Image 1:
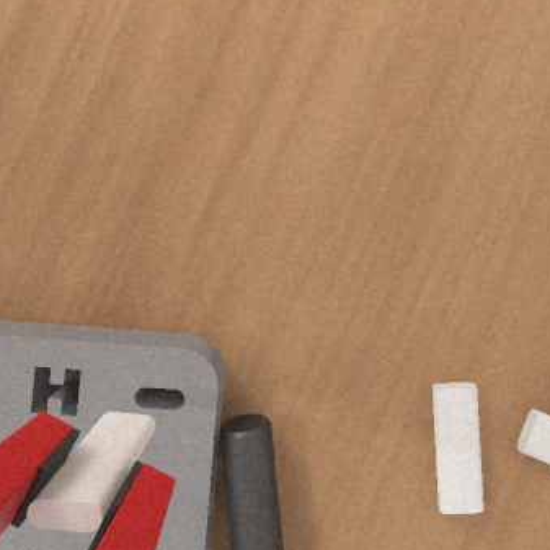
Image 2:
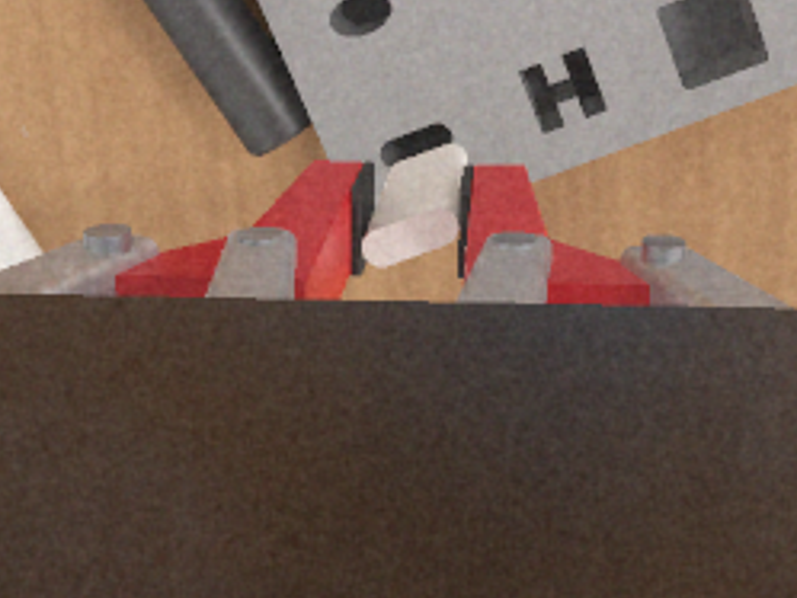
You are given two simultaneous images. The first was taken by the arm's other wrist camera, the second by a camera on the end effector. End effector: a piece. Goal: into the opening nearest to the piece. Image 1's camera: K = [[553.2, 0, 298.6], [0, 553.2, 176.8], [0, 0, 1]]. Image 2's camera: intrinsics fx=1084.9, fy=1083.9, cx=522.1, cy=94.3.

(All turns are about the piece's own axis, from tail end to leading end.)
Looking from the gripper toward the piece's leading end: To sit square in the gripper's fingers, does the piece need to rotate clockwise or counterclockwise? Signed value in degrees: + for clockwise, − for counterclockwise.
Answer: 22

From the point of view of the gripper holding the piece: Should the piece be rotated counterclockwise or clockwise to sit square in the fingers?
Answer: Clockwise
